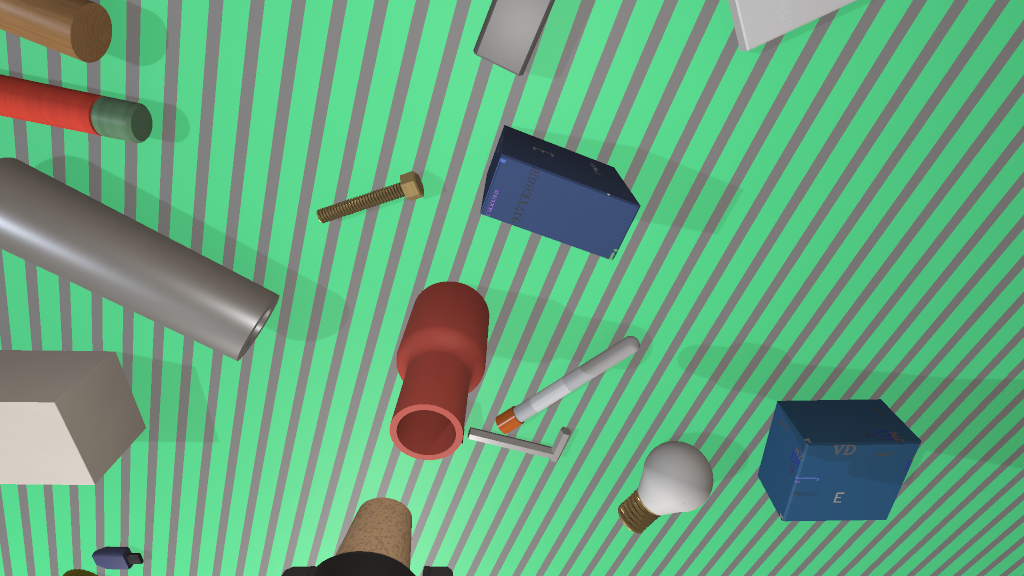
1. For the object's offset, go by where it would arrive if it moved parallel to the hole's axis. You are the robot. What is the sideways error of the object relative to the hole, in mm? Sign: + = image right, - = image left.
-6.1 mm

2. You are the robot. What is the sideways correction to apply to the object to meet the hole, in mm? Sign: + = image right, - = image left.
+6.1 mm

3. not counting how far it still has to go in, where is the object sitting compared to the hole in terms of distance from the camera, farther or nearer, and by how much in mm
nearer, 0.8 mm
